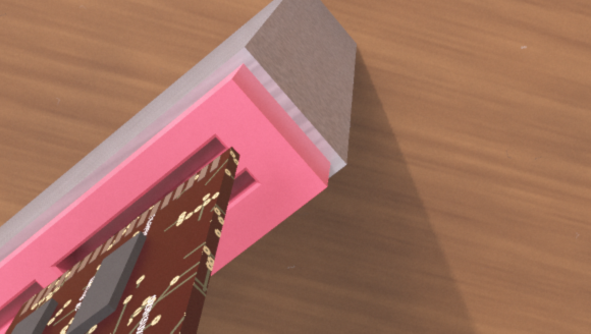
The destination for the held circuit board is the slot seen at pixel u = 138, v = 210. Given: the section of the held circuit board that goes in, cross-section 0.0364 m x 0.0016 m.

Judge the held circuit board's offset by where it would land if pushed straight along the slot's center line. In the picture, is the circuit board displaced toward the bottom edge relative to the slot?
No
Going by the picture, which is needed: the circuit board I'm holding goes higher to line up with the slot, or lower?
lower
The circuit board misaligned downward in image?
No
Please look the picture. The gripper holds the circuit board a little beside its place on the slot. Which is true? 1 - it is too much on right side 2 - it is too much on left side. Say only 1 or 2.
1
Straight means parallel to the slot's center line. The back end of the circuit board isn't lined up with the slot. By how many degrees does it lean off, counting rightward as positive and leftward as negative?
+4°
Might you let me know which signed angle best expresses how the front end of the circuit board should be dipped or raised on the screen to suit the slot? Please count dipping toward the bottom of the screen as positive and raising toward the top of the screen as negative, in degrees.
+4°
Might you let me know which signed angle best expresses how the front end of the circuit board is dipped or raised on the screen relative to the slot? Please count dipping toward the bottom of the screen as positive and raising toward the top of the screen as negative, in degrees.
-4°
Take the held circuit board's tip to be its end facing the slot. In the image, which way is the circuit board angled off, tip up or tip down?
Tip up
